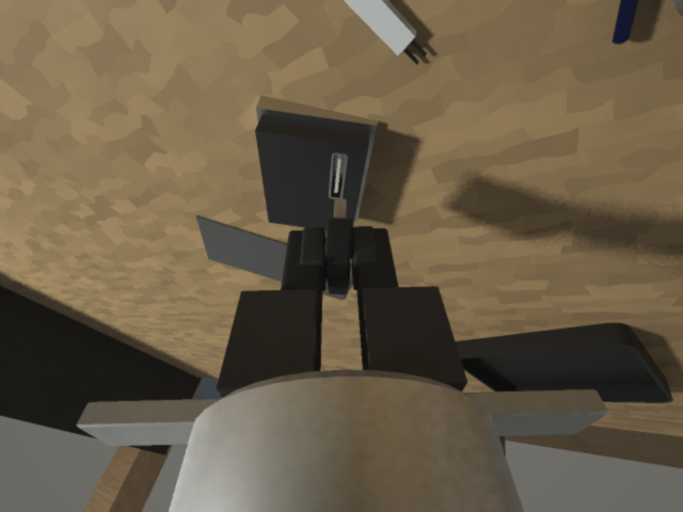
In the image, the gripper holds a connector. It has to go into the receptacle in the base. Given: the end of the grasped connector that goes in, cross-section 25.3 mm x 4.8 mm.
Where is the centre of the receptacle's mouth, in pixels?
(337, 177)
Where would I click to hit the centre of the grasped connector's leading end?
(341, 215)
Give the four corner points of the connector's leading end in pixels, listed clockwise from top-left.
(334, 198), (346, 198), (346, 230), (336, 230)
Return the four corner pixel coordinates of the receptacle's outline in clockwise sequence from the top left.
(334, 154), (345, 156), (340, 198), (330, 196)
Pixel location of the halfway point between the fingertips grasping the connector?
(338, 242)
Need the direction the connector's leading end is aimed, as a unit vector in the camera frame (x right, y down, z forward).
[0.05, -0.91, 0.42]
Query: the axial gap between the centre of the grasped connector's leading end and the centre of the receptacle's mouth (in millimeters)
20.4 mm
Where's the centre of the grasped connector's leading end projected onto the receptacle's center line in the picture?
(331, 210)
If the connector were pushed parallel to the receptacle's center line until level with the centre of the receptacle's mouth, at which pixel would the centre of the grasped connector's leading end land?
(345, 183)
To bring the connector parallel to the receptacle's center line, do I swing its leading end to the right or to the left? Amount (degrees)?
right, 5 degrees
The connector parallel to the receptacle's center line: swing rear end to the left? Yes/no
yes
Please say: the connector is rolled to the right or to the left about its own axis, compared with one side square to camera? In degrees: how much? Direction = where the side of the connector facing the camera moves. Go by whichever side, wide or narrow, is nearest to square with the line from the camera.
left, 2 degrees
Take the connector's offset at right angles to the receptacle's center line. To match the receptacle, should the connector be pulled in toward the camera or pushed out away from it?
Pulled in
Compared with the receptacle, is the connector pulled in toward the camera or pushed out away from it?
Pushed out
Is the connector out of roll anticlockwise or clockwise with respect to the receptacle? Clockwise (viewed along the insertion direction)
anticlockwise
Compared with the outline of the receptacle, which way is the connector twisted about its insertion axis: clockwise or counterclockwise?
It's twisted counterclockwise.
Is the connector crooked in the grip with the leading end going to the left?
no
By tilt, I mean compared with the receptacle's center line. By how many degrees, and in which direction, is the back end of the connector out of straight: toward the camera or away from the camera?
9°, away from the camera
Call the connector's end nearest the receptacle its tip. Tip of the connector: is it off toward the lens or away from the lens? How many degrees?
Toward the lens, 9°
